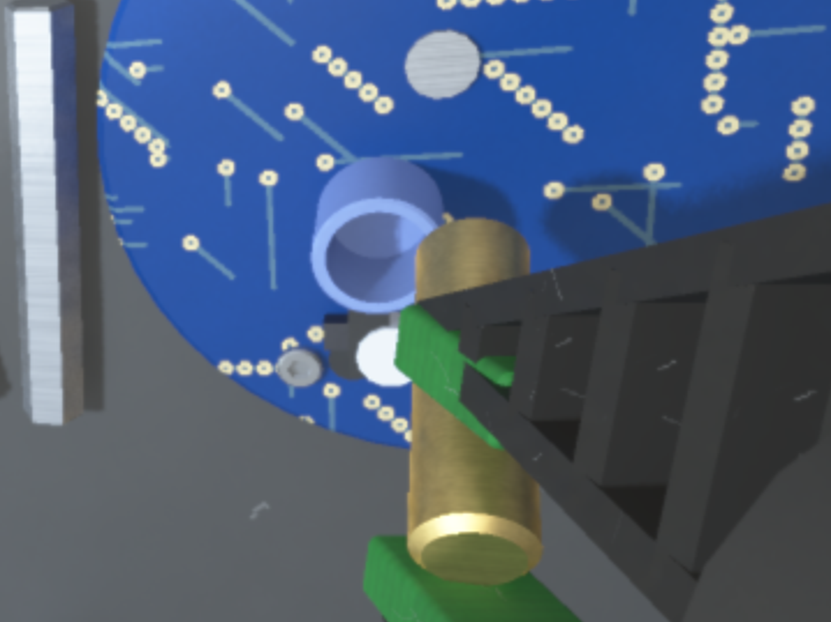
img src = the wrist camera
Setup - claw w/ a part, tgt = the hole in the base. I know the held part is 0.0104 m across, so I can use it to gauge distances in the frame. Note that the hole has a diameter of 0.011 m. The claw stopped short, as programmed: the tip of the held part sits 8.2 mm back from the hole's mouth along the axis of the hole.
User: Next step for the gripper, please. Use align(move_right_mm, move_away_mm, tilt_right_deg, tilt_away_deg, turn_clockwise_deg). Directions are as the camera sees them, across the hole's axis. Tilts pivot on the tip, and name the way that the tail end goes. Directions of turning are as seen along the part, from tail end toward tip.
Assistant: align(-9.2, 4.0, 2, -22, 0)
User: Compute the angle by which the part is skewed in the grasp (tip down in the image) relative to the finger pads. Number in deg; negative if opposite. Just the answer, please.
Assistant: -31.8
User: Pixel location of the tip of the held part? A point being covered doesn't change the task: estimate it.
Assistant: (471, 248)
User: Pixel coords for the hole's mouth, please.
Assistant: (377, 258)
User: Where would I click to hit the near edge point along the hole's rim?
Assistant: (375, 212)
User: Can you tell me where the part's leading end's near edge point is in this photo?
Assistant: (471, 219)
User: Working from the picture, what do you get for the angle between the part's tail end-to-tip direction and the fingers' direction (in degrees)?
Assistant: 36.5 deg
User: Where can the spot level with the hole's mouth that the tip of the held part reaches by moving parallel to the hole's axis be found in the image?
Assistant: (468, 219)
